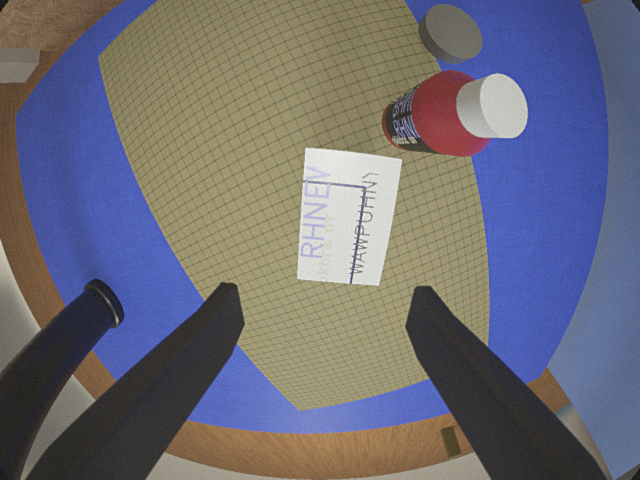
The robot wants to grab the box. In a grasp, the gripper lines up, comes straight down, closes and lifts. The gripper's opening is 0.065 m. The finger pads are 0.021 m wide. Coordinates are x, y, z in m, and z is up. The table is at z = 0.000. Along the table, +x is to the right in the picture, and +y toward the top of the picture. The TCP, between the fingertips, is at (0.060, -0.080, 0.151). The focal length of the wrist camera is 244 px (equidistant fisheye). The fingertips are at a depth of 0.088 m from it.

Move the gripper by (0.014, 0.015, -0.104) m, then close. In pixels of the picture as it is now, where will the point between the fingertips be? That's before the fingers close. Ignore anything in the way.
(345, 204)

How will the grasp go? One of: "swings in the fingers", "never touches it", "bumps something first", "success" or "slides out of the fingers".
success

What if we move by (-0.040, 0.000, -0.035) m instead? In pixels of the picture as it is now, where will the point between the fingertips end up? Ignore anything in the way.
(247, 264)

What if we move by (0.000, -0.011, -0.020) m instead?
(325, 302)

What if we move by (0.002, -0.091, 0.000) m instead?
(327, 419)

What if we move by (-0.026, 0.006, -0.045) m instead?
(277, 247)

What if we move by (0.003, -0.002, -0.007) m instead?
(332, 304)

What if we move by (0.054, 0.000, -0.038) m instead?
(425, 263)

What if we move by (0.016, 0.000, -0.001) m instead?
(368, 308)
